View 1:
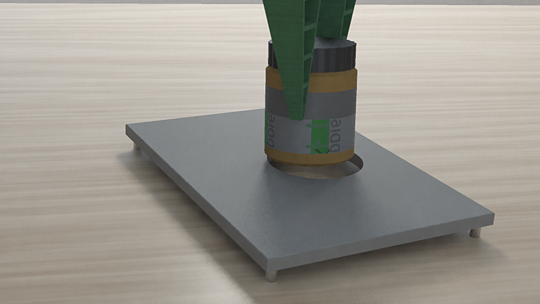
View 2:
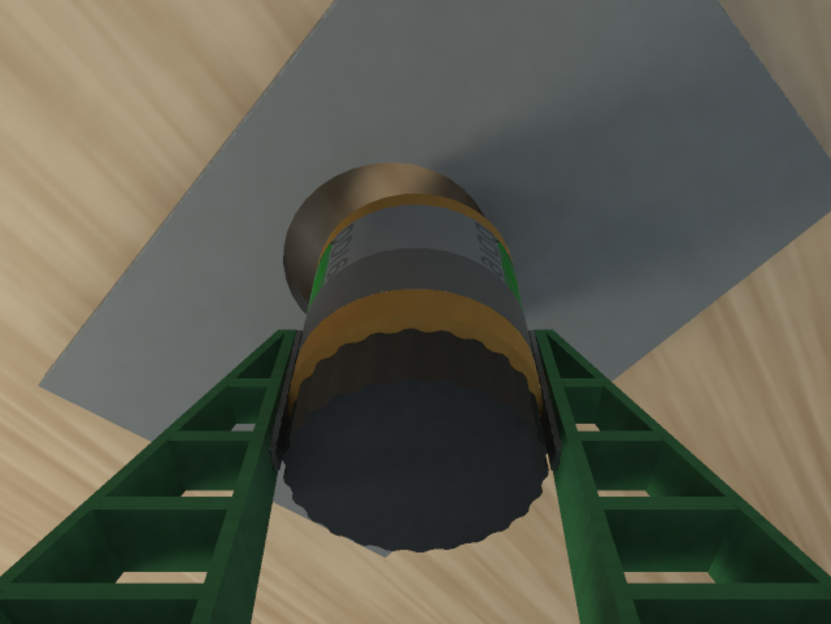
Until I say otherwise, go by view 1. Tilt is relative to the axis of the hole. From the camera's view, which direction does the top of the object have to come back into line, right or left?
Right
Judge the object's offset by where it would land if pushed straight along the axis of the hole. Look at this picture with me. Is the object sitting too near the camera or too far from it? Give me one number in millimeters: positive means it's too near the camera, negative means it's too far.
+5.4 mm
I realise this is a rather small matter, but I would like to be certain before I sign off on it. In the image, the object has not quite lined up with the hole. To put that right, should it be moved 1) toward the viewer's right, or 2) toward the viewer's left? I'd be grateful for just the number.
1
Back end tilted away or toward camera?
away
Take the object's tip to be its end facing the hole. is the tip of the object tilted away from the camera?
no
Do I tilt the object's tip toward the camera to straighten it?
No.
